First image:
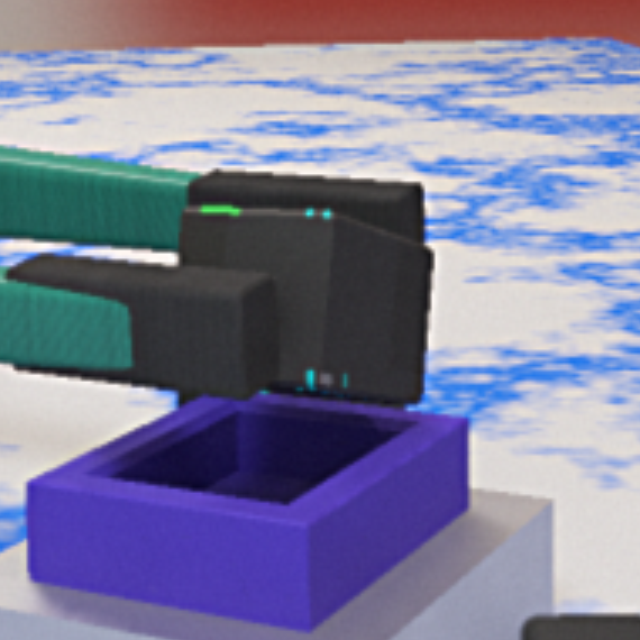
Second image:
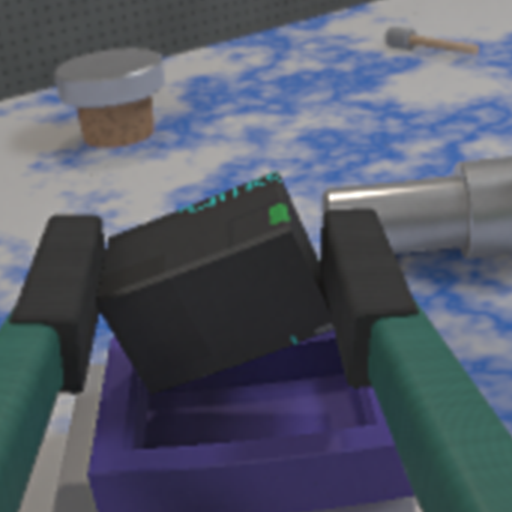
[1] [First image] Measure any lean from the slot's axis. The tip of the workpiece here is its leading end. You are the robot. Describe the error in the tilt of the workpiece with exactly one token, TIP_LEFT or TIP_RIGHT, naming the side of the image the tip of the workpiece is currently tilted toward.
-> TIP_LEFT
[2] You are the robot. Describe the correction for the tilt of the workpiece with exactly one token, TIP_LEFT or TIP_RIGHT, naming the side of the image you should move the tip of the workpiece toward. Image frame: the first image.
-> TIP_RIGHT
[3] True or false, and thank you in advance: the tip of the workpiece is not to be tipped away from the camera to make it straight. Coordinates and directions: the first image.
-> False
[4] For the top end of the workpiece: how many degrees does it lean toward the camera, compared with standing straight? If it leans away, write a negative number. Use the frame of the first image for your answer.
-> -16°
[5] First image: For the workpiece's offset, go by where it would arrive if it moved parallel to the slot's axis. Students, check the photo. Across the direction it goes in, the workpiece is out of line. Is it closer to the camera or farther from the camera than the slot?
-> Closer
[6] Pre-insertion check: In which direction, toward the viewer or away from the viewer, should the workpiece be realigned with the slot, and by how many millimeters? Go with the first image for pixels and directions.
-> Away from the viewer, 3 mm
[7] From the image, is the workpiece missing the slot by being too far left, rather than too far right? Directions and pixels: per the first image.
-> No
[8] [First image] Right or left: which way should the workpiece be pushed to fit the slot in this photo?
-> It should be pushed to the left.
